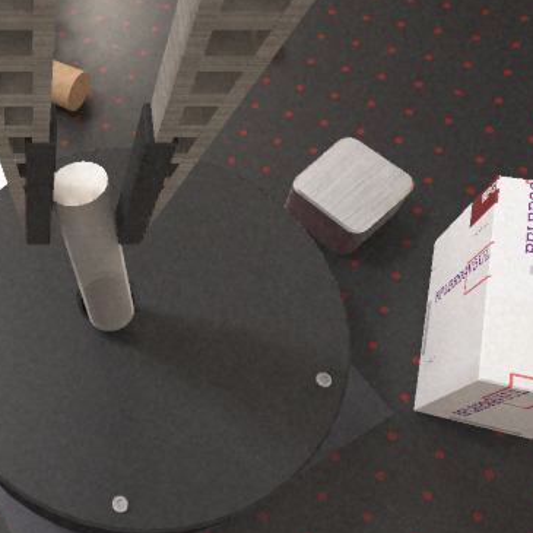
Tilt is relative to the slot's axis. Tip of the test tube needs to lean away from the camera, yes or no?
Yes
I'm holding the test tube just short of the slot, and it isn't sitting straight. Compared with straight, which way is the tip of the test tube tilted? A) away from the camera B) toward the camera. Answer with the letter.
B
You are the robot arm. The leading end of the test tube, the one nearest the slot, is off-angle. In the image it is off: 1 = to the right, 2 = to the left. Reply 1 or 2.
1
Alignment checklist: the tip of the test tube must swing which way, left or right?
left
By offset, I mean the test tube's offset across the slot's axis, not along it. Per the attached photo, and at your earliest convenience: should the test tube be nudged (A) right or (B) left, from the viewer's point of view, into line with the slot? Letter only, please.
B
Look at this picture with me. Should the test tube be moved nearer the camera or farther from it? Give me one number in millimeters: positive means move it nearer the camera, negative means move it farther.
-7.6 mm
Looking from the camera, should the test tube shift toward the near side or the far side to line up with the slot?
Far side
